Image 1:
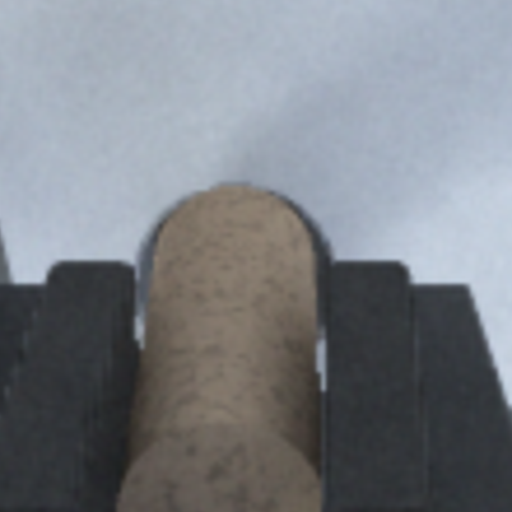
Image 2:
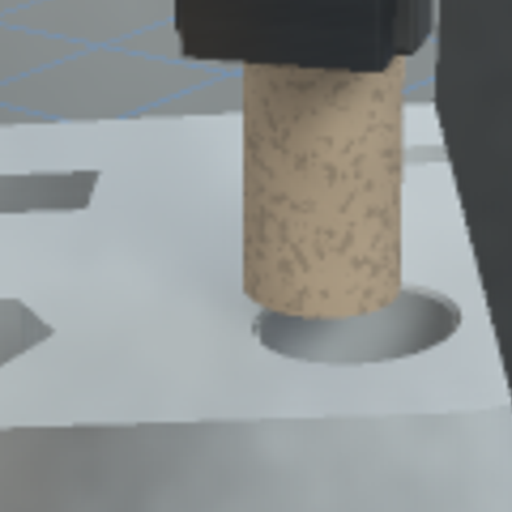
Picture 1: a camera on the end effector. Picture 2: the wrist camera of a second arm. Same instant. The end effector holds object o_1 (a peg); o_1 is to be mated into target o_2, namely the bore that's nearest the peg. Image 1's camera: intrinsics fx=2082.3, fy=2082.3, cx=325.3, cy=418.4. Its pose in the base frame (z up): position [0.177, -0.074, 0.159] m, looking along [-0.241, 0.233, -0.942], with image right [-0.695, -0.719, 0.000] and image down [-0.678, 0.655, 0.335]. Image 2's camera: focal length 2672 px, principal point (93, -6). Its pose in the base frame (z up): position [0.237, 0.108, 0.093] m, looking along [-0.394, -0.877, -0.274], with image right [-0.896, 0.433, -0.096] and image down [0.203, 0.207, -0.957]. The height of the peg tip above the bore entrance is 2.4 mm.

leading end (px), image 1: (234, 261)
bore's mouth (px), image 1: (235, 285)
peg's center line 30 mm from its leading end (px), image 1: (225, 447)
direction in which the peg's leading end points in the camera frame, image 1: [-0.02, -0.41, 0.91]
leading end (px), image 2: (321, 287)
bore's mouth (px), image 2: (356, 320)
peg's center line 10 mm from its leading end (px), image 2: (322, 151)
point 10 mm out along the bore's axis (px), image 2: (346, 185)
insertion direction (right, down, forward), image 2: [0.10, 0.96, 0.27]
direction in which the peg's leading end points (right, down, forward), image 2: [0.01, 0.96, 0.28]
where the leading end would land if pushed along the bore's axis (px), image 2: (323, 319)
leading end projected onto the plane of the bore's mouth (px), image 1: (236, 252)

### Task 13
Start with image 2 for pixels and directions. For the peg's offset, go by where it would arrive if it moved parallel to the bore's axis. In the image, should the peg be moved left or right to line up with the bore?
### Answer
Right

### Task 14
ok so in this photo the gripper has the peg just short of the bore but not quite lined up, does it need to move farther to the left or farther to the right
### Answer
farther to the right

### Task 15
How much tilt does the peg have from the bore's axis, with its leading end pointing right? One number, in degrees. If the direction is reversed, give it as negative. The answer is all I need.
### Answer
-5

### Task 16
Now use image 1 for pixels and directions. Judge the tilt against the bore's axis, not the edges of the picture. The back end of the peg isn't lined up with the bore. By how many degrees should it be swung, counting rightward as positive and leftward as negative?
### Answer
-2°

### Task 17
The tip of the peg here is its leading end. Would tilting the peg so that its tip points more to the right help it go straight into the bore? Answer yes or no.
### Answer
yes
